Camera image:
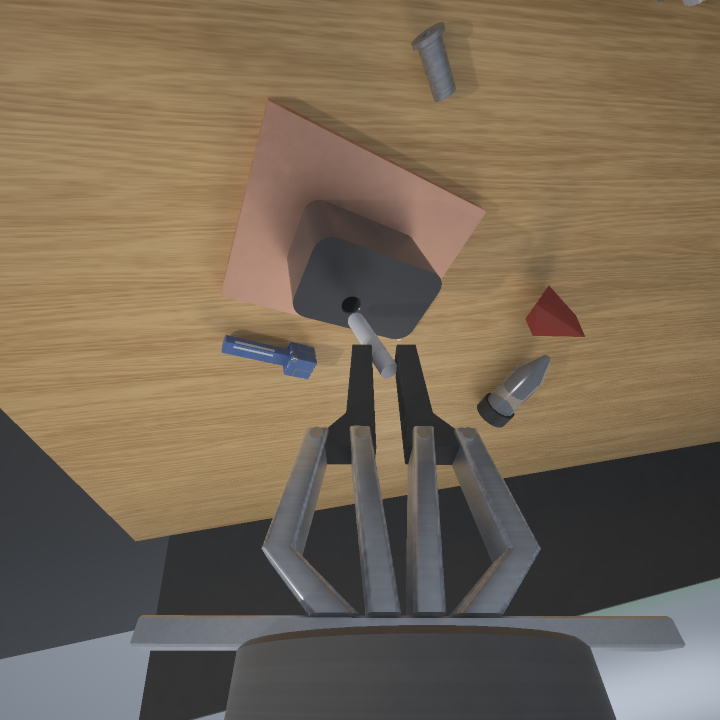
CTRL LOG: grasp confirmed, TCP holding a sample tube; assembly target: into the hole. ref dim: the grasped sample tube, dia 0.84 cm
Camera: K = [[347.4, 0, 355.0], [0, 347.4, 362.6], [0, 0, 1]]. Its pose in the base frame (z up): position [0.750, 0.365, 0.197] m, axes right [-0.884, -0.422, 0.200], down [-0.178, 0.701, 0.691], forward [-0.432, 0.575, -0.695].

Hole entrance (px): (351, 305)
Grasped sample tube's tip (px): (354, 318)
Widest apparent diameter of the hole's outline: 19 px
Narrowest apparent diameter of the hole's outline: 15 px
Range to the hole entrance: 18.0 cm
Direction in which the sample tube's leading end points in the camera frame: [-0.38, -0.65, 0.66]
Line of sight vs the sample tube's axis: 42 degrees
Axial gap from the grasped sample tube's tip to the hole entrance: 7.0 mm
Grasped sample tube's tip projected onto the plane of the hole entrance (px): (352, 310)
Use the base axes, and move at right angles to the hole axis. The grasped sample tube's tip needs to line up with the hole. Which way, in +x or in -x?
+x
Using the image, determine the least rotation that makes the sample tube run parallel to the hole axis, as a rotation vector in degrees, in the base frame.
[-5, 9, 0]
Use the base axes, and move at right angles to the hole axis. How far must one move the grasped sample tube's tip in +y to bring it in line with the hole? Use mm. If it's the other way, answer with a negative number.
-3.0
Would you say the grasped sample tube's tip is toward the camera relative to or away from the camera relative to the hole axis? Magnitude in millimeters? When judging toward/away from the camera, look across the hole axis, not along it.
3.5 mm away
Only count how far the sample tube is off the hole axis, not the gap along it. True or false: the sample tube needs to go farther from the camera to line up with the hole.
False
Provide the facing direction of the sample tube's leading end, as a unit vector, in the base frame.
[0.16, 0.09, -0.98]
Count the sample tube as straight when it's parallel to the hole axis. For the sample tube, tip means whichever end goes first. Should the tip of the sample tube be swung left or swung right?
It should be swung right.
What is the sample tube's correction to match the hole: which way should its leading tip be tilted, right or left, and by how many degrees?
Right, 10 degrees
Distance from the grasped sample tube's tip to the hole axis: 3.5 mm
